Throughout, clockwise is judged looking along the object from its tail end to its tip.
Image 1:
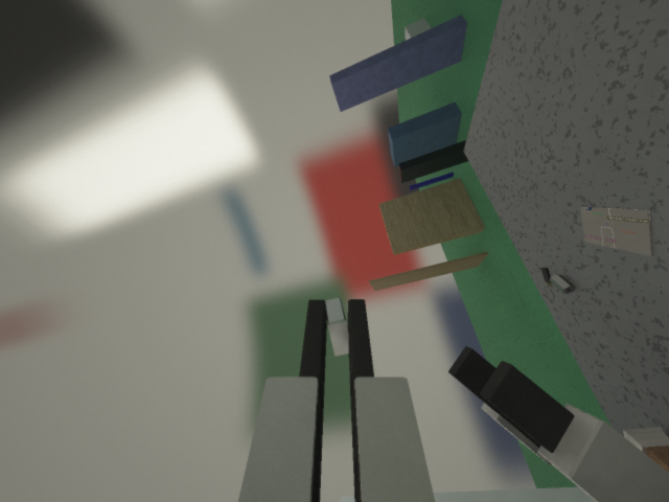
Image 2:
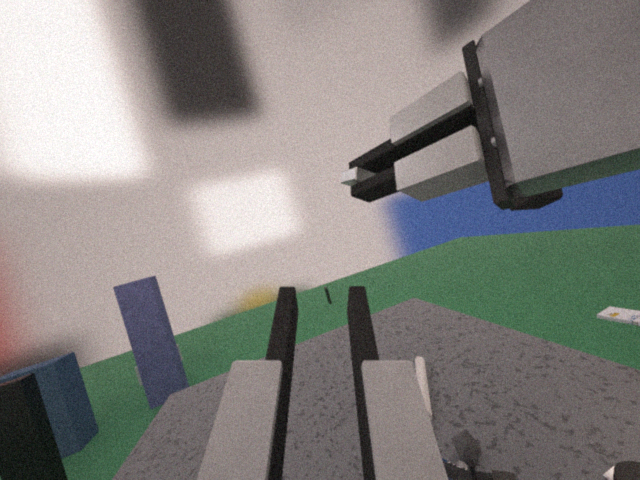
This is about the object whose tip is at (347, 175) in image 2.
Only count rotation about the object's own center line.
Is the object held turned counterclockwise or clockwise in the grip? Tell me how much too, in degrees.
Counterclockwise, 9.9°
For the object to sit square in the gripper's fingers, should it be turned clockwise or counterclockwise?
Clockwise
